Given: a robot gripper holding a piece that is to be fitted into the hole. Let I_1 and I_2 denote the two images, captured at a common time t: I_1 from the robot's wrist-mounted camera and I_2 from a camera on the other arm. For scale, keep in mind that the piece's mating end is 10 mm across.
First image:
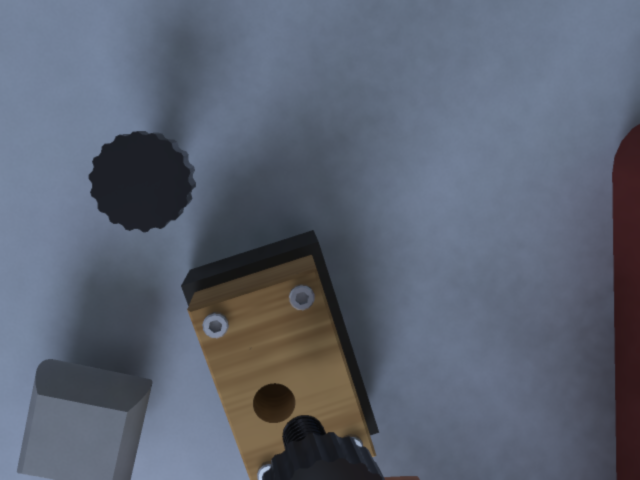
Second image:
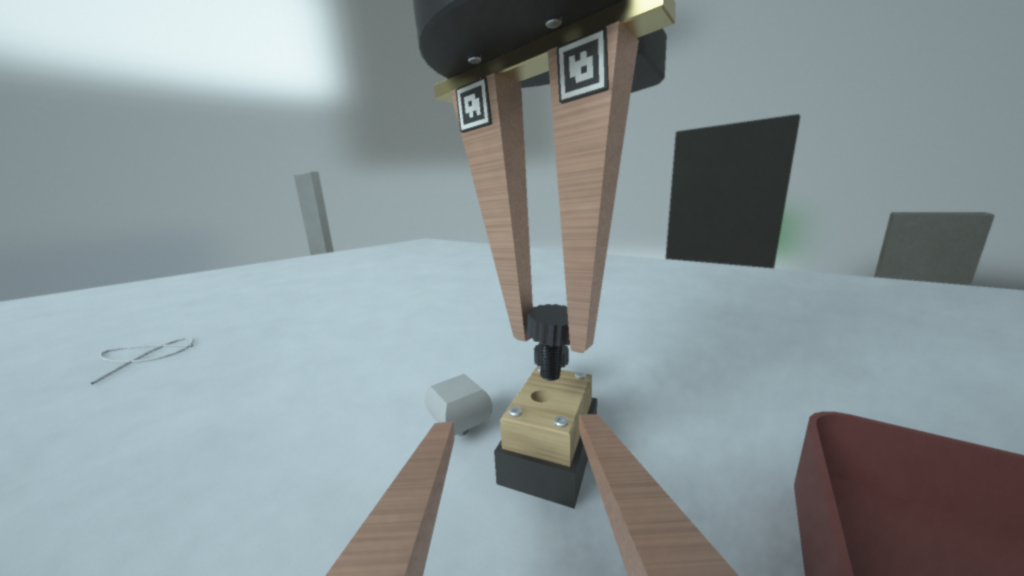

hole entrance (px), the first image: (274, 403)
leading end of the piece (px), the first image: (303, 433)
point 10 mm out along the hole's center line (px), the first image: (274, 421)
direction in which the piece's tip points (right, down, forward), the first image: [-0.18, -0.18, 0.97]
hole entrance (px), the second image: (541, 396)
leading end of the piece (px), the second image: (550, 375)
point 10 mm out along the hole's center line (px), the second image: (540, 378)
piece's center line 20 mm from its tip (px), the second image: (552, 338)
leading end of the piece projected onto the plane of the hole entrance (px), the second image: (550, 401)
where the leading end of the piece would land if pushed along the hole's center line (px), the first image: (300, 406)

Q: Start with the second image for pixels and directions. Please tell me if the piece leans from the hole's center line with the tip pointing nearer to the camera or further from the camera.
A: further

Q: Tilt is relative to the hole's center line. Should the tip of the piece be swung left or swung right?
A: It should be swung right.

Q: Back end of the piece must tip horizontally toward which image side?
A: Left

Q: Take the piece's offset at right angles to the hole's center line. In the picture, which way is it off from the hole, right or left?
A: right

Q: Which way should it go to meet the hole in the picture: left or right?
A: Left

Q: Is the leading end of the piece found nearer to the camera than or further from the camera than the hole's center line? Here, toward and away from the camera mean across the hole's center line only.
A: nearer

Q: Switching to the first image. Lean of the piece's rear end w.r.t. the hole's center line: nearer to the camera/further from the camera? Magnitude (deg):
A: 1 deg further
